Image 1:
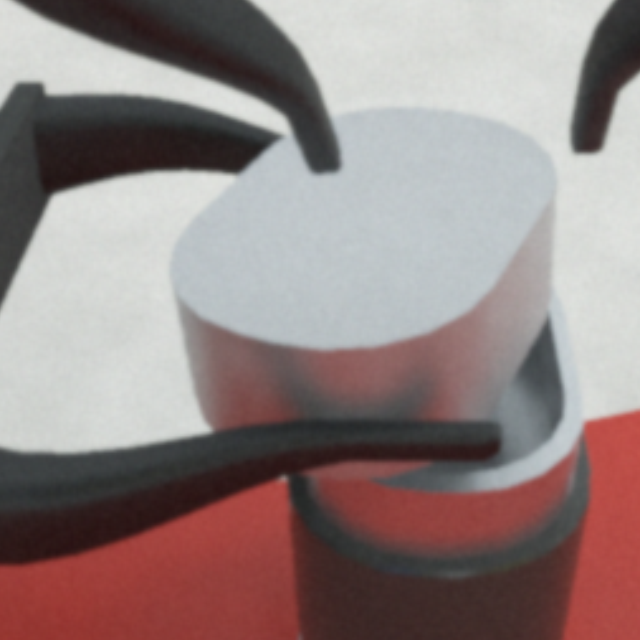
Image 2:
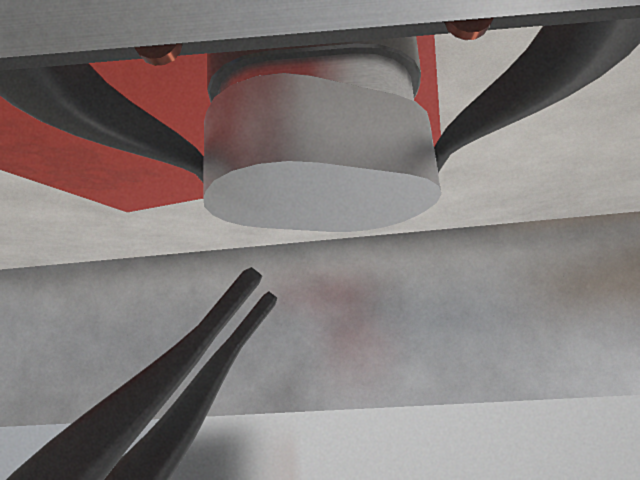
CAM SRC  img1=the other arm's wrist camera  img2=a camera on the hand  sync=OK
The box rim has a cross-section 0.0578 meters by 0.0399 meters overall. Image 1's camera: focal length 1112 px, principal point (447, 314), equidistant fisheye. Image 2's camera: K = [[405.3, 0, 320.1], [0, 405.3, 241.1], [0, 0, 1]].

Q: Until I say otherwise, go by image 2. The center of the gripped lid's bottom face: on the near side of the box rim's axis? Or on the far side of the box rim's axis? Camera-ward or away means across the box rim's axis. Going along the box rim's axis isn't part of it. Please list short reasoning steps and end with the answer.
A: Image 2: leading end at (319, 133), box rim at (317, 138)
Image 1: leading end at (379, 331), box rim at (439, 351)
Let g be the gap along the axis, d the offset away from image 2's camera, and s the offset to the right in image 2
s ≈ 0.6 mm
In image 2 it looks -1.2 mm out along the axis: 0.89 g + 0.45 d = -1.2
In image 1 it looks -8.9 mm across the axis (right is positive): 1.0 d - 0.06 s = -8.9
Solving: g = 3.1 mm, d = -8.9 mm
Answer: Near side
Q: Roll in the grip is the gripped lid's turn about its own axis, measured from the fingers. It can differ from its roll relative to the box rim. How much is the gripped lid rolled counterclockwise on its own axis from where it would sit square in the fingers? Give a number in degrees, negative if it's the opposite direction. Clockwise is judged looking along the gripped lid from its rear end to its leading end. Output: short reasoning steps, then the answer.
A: Across its leading end, its midline runs from (205, 115) to (412, 148)
Square in the fingers, that would run from (209, 142) to (431, 124)
So it's rolled about 25° clockwise
Answer: -25
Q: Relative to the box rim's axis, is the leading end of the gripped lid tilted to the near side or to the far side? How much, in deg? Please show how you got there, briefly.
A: Leading end at (319, 133)
20 mm back along its center line: (324, 200)
If it were straight, that would be at (324, 202)
The difference has a component of 1.4 px to the near side
At about 1.17 px/mm, that's 1.4 / 1.17 = 1.2 mm
Its rear end leans asin(1.2 / 20) = 3° that way, so its leading end points to the far side
Answer: 3° to the far side
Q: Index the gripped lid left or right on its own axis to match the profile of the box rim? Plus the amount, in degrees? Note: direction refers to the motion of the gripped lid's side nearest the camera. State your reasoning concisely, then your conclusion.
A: Across its leading end, its midline runs from (205, 115) to (412, 148)
Matched to the box rim, that would run from (209, 142) to (431, 124)
So it's rolled about 25° right
Answer: 25° left
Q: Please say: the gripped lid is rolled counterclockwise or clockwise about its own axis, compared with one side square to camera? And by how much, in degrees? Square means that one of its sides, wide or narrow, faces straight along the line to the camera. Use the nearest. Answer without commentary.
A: 25° clockwise
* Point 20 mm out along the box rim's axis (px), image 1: (445, 236)
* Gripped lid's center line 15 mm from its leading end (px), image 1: (374, 245)
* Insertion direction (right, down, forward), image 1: [-0.04, 0.80, 0.60]
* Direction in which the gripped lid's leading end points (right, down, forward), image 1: [0.02, 0.80, 0.60]
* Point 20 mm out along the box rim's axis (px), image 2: (322, 201)
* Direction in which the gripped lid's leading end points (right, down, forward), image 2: [-0.07, -0.96, 0.27]
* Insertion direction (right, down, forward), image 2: [-0.07, -0.97, 0.21]
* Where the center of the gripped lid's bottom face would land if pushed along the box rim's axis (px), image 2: (319, 123)
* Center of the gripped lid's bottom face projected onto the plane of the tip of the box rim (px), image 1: (379, 347)
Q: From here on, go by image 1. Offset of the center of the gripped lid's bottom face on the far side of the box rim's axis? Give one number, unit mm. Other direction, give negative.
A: 0.4
